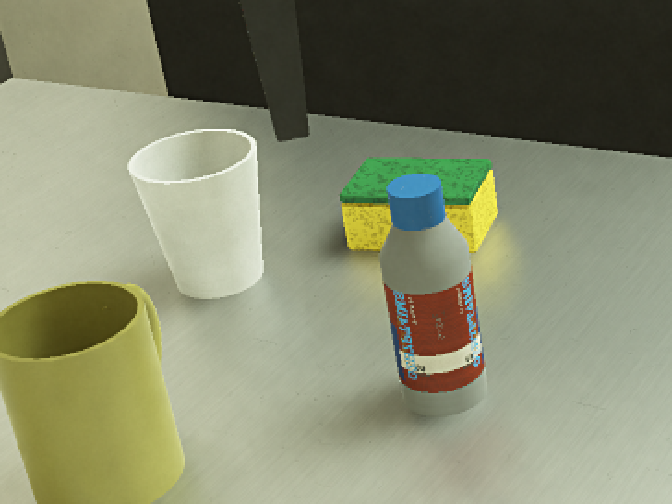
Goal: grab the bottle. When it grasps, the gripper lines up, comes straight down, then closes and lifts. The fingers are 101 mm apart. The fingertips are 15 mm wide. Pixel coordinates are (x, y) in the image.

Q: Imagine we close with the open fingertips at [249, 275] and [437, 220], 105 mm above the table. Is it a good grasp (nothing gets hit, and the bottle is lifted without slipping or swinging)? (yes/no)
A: no
